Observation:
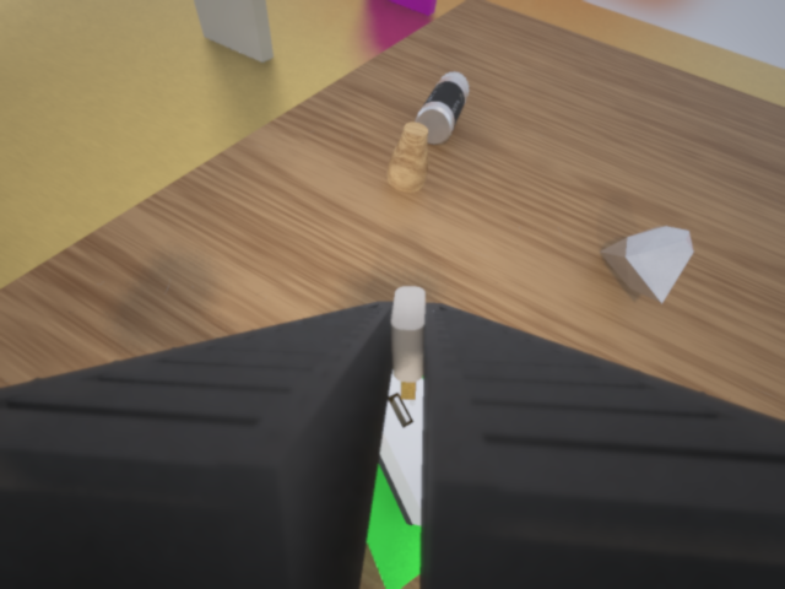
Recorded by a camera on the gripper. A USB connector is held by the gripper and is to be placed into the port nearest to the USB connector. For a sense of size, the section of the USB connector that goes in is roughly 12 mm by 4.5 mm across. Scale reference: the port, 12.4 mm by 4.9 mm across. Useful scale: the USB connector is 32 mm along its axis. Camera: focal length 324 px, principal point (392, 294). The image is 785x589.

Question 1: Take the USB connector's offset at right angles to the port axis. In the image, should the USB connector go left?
No

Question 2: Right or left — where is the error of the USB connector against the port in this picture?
Left

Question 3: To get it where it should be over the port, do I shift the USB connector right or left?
right

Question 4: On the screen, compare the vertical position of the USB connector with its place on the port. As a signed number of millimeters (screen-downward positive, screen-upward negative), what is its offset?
-2.1 mm

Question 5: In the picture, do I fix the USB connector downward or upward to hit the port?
Fix it downward in the picture.

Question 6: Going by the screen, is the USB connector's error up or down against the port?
The error is up on the screen.

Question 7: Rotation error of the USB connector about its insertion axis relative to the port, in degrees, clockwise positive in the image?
+35

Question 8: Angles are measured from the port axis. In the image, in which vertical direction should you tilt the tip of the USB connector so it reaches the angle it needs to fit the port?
Up

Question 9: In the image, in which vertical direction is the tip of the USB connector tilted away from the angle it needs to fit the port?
Down

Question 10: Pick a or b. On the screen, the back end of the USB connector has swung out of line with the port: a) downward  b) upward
b

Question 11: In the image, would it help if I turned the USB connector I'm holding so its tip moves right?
No

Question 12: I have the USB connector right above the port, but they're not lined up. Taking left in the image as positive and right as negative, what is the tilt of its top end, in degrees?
10°

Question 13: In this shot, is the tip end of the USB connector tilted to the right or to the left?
It's tilted to the right.
